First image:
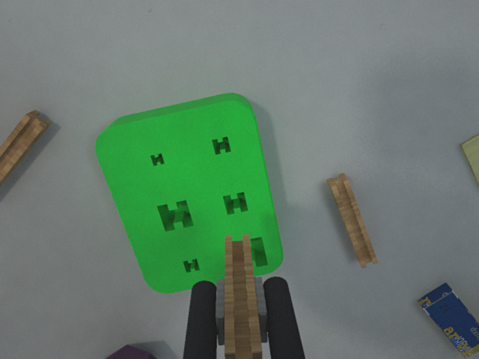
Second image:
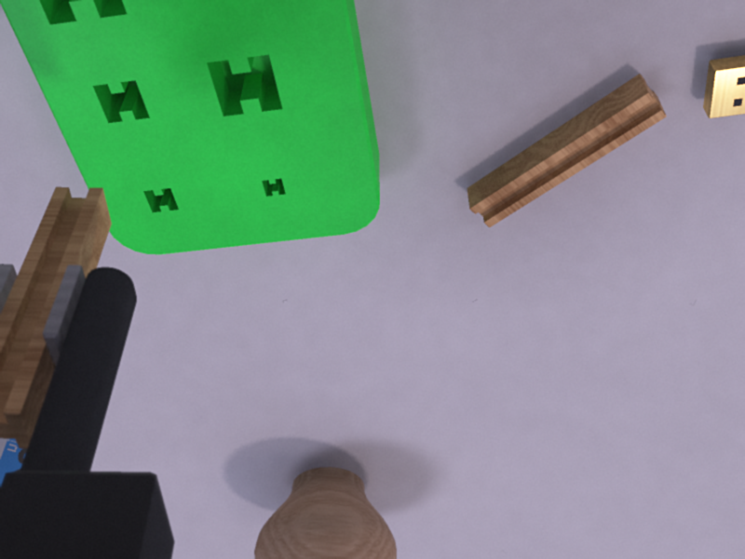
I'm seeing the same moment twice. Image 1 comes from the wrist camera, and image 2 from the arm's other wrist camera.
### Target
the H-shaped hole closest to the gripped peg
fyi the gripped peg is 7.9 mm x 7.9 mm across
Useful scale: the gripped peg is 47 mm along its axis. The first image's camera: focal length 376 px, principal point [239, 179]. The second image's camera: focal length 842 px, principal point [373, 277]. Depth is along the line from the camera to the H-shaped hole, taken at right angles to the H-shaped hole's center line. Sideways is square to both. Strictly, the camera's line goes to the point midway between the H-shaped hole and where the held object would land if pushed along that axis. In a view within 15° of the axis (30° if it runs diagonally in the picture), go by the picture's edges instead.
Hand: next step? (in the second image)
Turn the gripped peg 10° counterclockwise, as seen from its tail end. Then slide it straight in.
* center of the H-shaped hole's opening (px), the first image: [235, 203]
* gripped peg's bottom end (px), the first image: [237, 244]
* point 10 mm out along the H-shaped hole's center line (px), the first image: [236, 215]
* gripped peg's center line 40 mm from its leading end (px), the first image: [242, 340]
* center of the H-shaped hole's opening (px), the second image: [121, 102]
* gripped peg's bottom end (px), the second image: [84, 204]
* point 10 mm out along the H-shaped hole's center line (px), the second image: [110, 131]
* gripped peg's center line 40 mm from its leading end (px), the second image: [13, 389]
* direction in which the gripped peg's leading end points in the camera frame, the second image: [0.00, -0.69, 0.72]
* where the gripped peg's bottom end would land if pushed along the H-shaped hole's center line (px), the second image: [122, 104]
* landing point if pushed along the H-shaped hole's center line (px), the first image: [235, 202]
